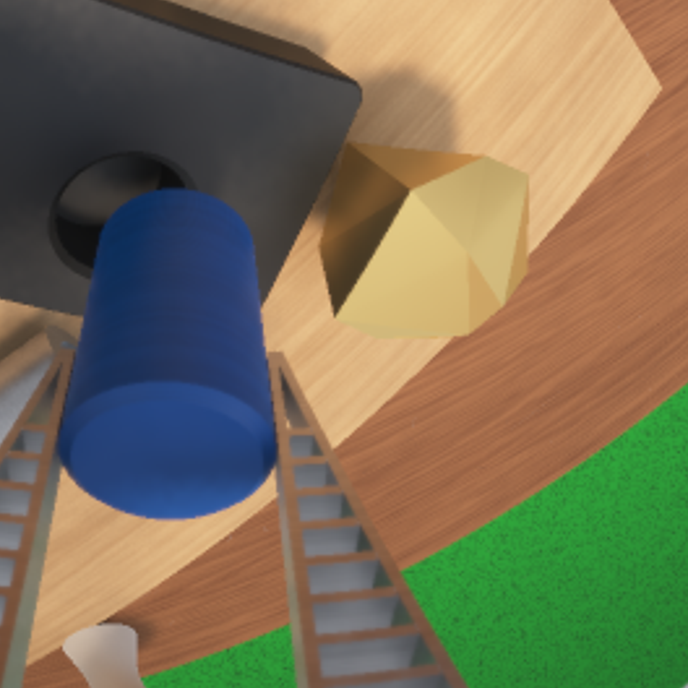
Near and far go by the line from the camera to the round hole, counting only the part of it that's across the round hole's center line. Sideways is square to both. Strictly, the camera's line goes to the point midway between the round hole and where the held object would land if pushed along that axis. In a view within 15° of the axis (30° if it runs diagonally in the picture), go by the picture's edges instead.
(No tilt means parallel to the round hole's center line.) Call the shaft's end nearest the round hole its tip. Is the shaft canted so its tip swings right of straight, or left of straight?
Right
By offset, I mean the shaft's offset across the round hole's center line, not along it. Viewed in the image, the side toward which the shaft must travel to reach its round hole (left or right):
Left
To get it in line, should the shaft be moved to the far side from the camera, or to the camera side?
To the far side from the camera, 2 mm.
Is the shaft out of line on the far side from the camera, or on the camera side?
On the camera side, 2 mm.
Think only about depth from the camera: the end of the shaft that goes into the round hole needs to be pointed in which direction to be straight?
Toward the camera
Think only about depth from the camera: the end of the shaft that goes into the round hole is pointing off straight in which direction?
Away from the camera
